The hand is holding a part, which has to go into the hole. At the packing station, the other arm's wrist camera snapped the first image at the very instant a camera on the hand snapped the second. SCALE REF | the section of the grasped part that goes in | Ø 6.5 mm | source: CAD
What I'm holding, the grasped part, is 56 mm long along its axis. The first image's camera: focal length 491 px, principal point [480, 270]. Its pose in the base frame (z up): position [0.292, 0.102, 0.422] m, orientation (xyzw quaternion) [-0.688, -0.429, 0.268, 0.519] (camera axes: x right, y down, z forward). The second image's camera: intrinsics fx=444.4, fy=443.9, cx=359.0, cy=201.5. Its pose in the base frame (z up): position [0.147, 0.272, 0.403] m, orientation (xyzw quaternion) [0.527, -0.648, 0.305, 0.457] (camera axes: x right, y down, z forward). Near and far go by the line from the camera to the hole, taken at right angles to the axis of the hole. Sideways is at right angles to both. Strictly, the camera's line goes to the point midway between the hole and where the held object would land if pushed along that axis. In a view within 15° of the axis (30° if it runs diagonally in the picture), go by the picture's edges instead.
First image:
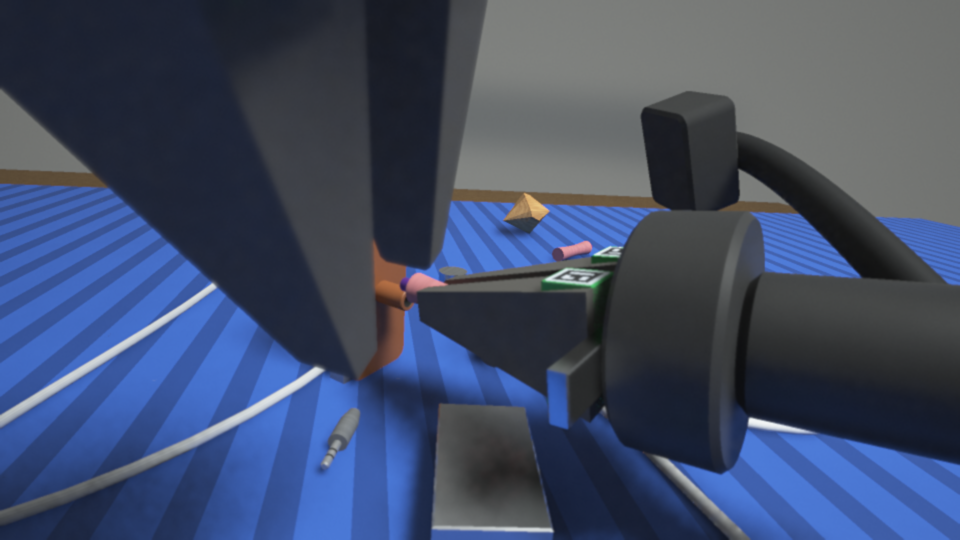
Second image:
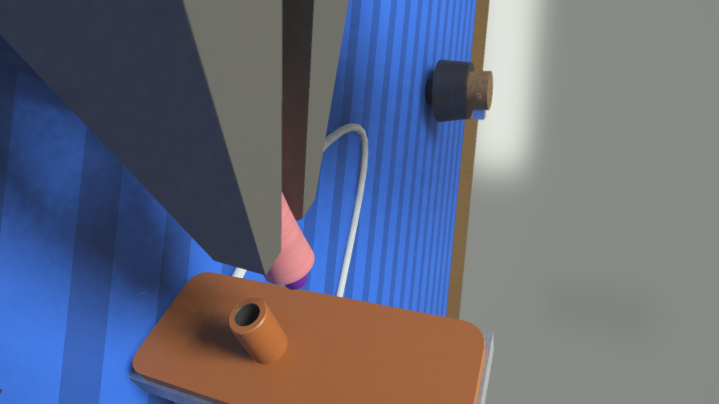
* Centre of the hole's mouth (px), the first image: [408, 300]
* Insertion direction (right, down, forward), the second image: [0.22, 0.72, 0.66]
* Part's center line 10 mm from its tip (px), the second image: [284, 255]
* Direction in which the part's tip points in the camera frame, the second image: [0.20, 0.74, 0.64]
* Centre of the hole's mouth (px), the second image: [247, 314]
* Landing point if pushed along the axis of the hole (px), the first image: [395, 281]
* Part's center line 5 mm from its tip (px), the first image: [412, 286]
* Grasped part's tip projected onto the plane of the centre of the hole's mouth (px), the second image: [302, 291]
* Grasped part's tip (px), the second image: [296, 280]
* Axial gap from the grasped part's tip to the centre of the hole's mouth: 0.52 cm
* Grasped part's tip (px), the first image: [404, 283]
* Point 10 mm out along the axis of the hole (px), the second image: [232, 293]
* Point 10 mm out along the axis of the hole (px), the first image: [425, 305]
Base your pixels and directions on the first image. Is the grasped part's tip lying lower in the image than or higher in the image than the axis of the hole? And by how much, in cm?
0.65 cm higher
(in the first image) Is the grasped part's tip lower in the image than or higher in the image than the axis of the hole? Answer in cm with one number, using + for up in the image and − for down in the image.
+0.65
